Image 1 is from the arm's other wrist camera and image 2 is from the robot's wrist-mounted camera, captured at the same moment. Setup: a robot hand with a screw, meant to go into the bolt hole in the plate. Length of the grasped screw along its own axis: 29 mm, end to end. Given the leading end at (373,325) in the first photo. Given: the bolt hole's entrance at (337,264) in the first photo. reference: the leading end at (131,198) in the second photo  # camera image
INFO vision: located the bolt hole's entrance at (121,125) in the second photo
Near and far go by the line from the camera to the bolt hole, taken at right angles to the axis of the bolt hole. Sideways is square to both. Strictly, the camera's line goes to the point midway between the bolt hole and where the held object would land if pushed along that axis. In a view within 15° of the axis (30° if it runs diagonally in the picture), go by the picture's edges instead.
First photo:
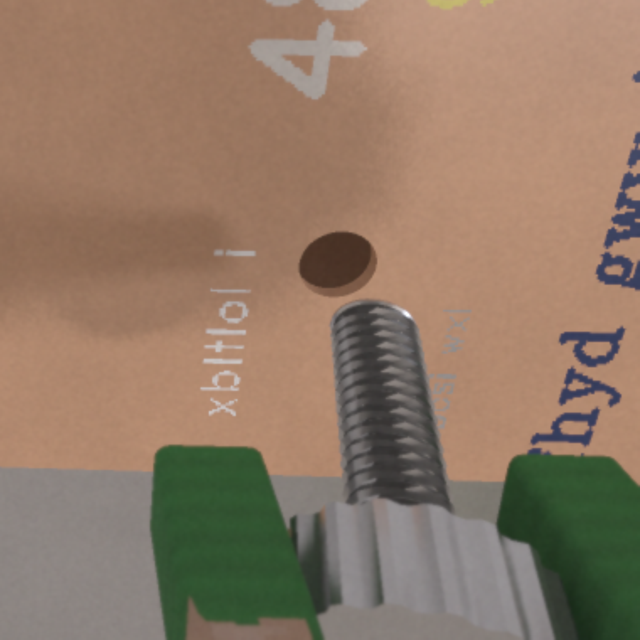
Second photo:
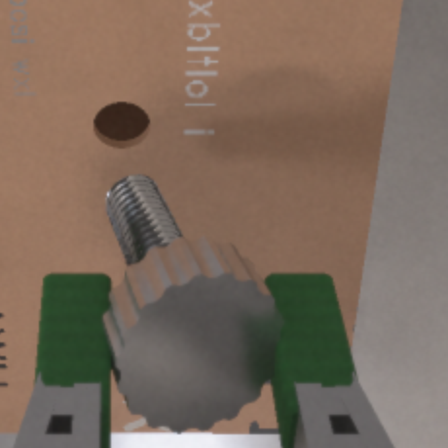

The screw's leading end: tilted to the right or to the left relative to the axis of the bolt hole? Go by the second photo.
Left
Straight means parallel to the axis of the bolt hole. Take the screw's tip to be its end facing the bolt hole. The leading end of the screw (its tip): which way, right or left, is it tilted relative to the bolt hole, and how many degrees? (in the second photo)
Left, 14°
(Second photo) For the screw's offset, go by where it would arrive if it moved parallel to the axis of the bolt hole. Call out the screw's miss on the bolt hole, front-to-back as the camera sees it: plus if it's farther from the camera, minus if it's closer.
+2 mm
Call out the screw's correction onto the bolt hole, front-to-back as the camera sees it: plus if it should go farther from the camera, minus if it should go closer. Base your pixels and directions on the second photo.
-2 mm
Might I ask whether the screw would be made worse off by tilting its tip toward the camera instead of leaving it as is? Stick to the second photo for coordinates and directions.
No
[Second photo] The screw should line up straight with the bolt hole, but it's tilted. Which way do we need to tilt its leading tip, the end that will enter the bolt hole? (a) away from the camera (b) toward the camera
b
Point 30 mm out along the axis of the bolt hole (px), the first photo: (479,504)
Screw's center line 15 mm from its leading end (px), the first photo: (393,475)
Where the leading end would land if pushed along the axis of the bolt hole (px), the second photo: (130,135)
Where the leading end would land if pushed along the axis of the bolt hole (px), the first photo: (328,249)
